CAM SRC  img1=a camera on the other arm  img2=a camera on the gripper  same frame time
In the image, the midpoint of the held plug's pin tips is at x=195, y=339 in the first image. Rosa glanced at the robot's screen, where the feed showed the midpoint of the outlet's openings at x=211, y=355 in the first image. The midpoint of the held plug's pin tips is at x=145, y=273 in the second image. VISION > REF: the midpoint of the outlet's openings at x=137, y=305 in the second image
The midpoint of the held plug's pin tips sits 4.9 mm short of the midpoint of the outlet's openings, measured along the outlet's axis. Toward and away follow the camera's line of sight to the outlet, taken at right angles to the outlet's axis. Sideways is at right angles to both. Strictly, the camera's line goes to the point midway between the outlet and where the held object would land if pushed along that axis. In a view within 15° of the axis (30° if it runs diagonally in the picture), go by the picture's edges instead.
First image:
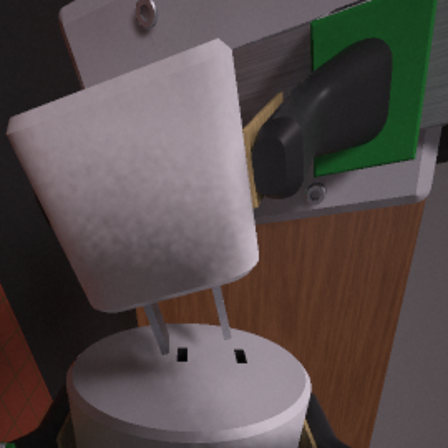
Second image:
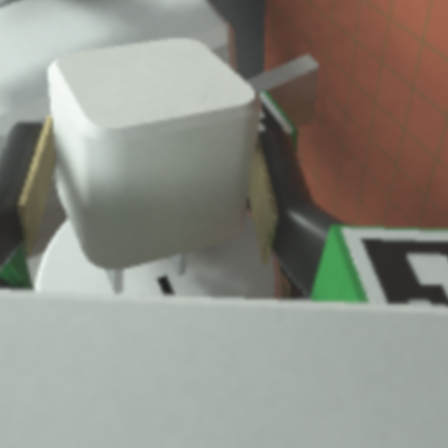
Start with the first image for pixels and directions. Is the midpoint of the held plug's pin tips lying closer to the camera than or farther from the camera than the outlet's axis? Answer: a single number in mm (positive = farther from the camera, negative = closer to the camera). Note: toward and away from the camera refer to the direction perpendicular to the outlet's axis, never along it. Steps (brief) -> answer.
The first image: tip at x=195, y=339, outlet at x=211, y=355
The second image: tip at x=145, y=273, outlet at x=137, y=305
Let g be the gap along the axis, d the offset away from the first image's camera, and s the offset to the right in the first image
s ≈ -3.4 mm
In the first image it looks 3.1 mm out along the axis: 0.91 g + 0.42 d + 0.01 s = 3.1
In the second image it looks 4.6 mm out along the axis: 0.42 g - 0.9 d + 0.08 s = 4.6
Solving: g = 4.9 mm, d = -3.1 mm
So: -3.1
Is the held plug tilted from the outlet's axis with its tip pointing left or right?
right
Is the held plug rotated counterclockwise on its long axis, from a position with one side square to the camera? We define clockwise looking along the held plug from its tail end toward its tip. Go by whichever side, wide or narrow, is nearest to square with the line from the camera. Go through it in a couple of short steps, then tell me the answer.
Across its tip, its midline runs from x=162, y=347 to x=230, y=330
Square to the camera, that would run from x=162, y=349 to x=229, y=328
So it's rolled about 7° clockwise
So: no
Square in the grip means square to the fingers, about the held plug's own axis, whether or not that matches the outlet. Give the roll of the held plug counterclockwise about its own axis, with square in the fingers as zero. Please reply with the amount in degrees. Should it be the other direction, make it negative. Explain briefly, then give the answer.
Across its tip, its midline runs from x=162, y=347 to x=230, y=330
Square in the fingers, that would run from x=165, y=338 to x=228, y=339
So it's rolled about 23° counterclockwise
So: 23
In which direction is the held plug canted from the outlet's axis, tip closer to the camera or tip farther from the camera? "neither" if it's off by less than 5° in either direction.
farther
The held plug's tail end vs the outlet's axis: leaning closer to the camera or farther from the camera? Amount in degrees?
13° closer
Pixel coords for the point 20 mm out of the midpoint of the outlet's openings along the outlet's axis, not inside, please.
x=218, y=259
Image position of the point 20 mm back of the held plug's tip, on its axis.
x=167, y=243
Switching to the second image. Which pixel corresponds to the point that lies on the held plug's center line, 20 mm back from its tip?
x=147, y=191
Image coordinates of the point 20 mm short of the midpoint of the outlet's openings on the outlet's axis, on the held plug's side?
x=115, y=257
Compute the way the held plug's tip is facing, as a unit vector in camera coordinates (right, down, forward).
[-0.02, 0.83, 0.56]
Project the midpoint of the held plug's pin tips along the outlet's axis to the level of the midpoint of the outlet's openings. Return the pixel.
x=149, y=284
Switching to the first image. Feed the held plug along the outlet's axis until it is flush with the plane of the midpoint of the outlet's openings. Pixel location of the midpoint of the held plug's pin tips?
x=195, y=360
